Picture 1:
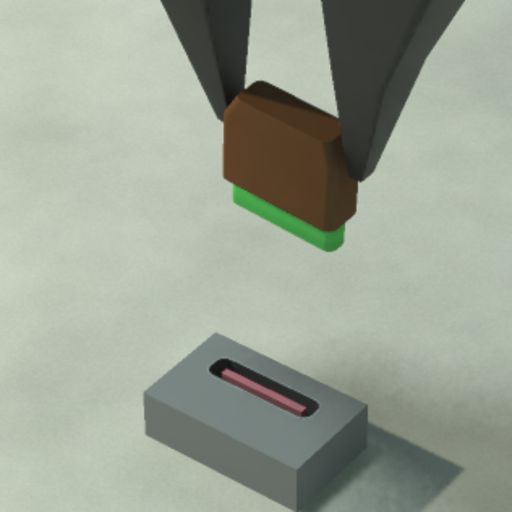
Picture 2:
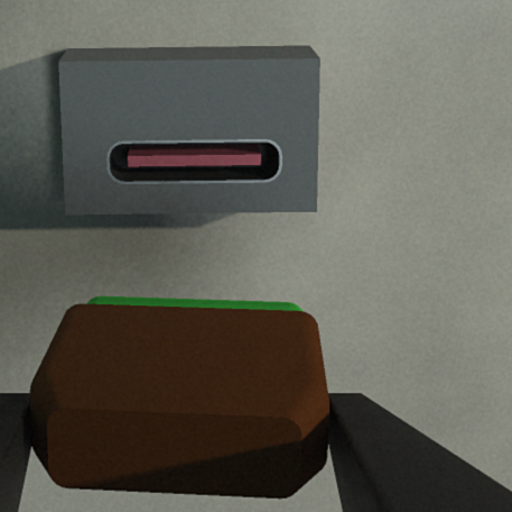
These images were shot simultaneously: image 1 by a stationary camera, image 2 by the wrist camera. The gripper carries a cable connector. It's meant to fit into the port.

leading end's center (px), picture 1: [287, 220]
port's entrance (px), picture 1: [263, 387]
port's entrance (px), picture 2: [194, 161]
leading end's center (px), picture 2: [193, 321]
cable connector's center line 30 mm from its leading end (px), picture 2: [175, 438]
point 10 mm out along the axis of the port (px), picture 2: [195, 178]
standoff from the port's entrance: 45.9 mm
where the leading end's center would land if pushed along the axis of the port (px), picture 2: [190, 209]
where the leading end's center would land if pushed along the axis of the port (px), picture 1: [288, 369]
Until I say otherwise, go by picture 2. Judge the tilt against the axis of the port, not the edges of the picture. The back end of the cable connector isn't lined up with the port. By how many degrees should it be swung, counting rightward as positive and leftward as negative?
+4°
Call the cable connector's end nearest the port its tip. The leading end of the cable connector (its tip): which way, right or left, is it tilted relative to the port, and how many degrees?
Right, 4°
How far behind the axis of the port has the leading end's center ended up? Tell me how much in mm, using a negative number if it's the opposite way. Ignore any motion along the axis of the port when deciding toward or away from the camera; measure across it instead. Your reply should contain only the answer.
9.1
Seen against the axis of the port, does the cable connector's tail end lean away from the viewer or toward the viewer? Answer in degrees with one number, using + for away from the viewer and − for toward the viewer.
-2
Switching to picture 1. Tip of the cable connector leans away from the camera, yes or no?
Yes
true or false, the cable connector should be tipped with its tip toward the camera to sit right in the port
true
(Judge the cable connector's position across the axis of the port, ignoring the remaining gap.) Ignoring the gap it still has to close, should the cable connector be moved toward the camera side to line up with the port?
Yes
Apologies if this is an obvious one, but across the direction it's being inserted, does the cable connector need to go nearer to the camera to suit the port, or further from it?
nearer
